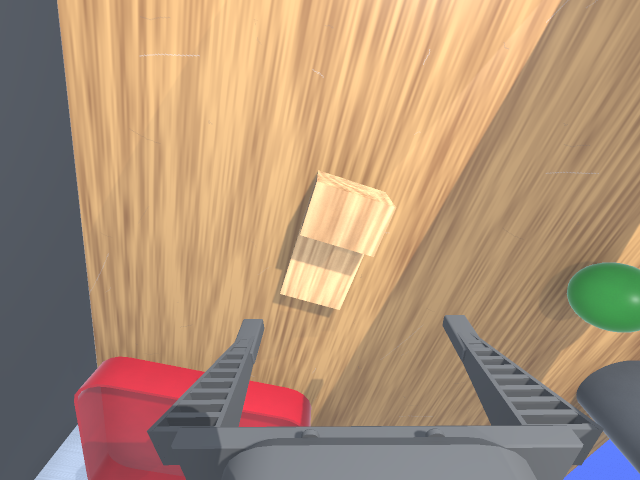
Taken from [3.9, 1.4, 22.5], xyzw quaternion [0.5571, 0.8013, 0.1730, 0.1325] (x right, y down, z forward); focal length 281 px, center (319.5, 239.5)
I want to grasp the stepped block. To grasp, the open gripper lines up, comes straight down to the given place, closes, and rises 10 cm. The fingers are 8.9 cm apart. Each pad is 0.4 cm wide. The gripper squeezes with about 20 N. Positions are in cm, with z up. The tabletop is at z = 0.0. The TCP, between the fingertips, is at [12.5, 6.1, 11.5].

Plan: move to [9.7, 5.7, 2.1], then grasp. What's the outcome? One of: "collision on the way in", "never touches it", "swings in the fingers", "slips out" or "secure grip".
secure grip

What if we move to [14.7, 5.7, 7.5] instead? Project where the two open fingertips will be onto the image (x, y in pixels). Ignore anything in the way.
[261, 304] and [397, 301]

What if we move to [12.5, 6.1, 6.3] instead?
[279, 270] and [413, 267]

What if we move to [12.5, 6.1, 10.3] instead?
[268, 308] and [434, 305]

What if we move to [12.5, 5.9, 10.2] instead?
[265, 306] and [431, 303]
